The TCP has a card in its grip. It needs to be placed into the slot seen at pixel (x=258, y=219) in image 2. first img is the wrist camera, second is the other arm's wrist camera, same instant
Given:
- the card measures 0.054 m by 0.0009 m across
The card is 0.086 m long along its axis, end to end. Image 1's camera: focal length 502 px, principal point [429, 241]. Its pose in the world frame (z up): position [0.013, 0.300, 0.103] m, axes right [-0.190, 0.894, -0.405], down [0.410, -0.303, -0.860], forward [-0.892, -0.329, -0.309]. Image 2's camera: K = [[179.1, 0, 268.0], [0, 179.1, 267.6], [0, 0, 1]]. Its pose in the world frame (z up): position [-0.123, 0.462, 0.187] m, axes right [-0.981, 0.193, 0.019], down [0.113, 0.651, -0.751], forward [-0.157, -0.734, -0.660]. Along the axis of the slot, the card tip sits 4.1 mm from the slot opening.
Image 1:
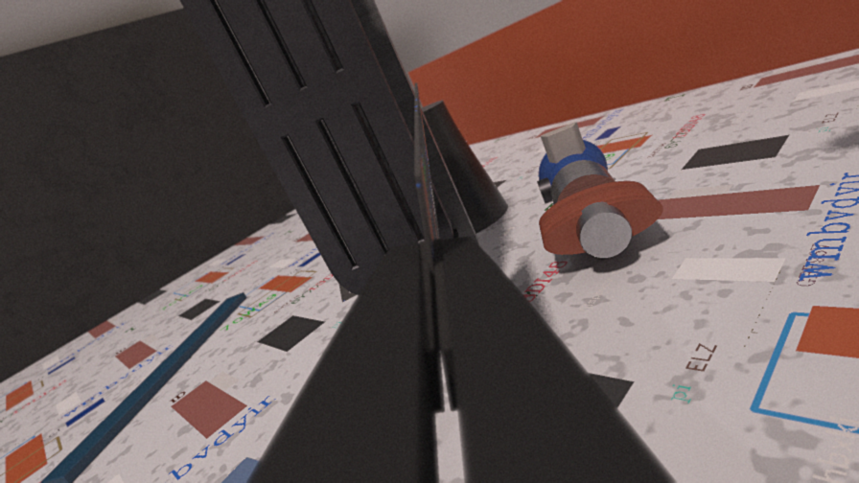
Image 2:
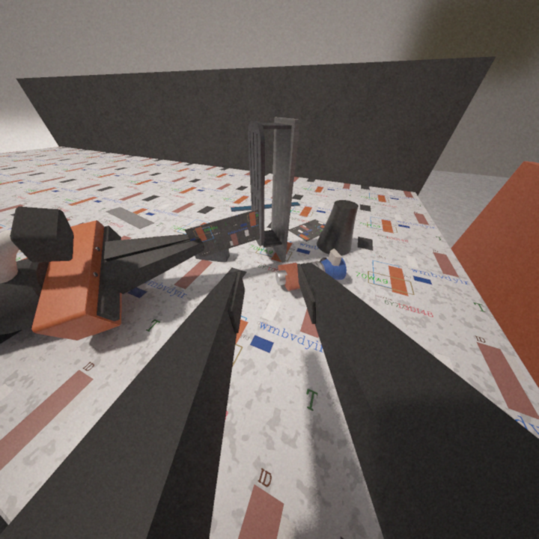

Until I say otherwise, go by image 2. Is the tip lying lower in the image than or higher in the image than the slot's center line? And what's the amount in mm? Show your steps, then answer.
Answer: Tip at [258, 225], slot at [258, 219]
Gap along the axis ≈ 4.1 mm
Pushed straight in, it lands at [261, 224]
Its miss has a component of 5.5 px down in the image
Scale that way ≈ 0.76 px/mm
Offset = 5.5 / 0.76 = 7.2 mm
So: lower, 7.2 mm

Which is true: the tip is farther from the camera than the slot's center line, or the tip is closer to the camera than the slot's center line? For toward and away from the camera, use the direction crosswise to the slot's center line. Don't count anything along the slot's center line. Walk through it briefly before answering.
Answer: Image 2: tip at [258, 225], slot at [258, 219]
Image 1: tip at [427, 161], slot at [389, 175]
Let g be the gap along the axis, d the offset away from image 2's camera, and s the offset downward in image 2
s ≈ 7.2 mm
In image 2 it looks 0.6 mm out along the axis: 0.97 g + 0.25 d = 0.6
In image 1 it looks -10.8 mm out along the axis: 0.28 g + 0.95 d + 0.13 s = -10.8
Solving: g = 4.1 mm, d = -13.6 mm
So: closer

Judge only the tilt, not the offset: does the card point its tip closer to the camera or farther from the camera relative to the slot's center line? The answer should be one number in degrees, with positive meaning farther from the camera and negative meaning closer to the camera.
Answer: -2

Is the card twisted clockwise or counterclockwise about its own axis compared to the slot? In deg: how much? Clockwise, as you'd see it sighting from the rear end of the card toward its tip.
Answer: clockwise, 16 degrees

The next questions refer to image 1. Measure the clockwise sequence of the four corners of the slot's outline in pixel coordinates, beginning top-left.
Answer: [353, 106], [358, 104], [422, 239], [418, 241]

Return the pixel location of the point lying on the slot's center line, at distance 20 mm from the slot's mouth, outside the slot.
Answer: [381, 190]

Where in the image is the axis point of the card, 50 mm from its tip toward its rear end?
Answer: [431, 224]

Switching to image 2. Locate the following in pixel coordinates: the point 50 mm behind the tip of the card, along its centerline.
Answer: [221, 236]

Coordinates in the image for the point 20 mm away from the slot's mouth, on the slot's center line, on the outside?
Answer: [244, 221]

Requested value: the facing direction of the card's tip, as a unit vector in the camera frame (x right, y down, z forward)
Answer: [0.93, -0.33, 0.19]

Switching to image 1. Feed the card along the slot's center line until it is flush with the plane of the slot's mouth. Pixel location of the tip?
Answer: [428, 159]

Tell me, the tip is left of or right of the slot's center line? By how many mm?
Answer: right, 14.0 mm

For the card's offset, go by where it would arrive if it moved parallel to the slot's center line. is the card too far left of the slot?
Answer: no
